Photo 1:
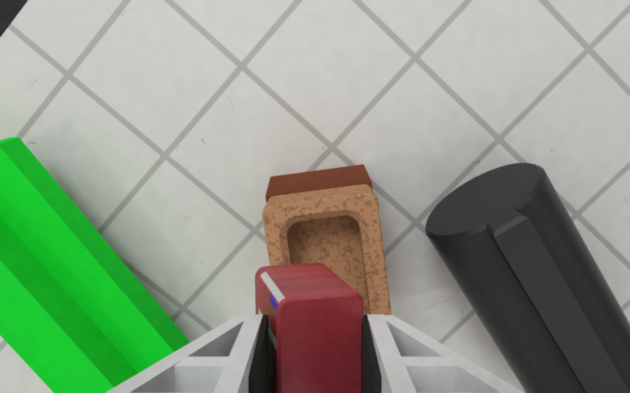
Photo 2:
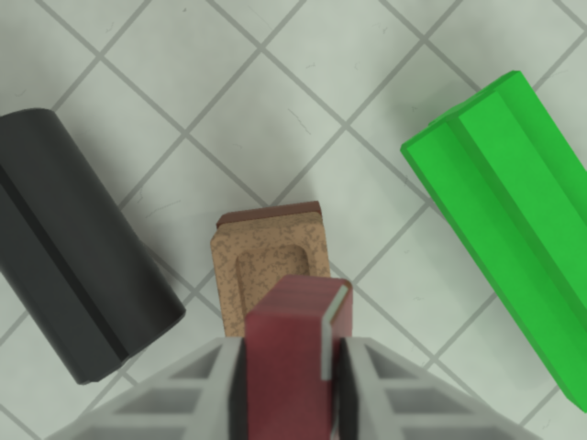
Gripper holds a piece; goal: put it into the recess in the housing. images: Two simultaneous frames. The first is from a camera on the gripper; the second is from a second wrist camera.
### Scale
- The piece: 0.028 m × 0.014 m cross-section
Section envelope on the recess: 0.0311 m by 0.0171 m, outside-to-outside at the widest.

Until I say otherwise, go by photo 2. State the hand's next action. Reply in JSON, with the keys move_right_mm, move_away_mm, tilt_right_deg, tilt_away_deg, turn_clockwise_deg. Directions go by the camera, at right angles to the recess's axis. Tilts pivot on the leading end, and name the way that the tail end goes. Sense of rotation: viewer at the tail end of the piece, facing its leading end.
{"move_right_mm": -7.9, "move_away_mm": 2.1, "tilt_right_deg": 15, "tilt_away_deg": -1, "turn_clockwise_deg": -8}
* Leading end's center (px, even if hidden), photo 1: (292, 335)
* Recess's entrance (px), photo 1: (330, 284)
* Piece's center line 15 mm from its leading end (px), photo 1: (312, 366)
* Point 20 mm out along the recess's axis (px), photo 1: (332, 315)
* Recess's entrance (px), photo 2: (278, 312)
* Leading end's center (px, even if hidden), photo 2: (316, 345)
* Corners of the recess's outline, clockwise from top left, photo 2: (232, 253), (305, 244), (322, 369), (251, 378)
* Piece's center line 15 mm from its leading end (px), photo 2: (296, 381)
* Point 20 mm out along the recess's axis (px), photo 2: (275, 346)
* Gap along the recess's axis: 24.7 mm
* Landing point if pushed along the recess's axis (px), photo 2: (312, 304)
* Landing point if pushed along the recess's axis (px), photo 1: (296, 293)
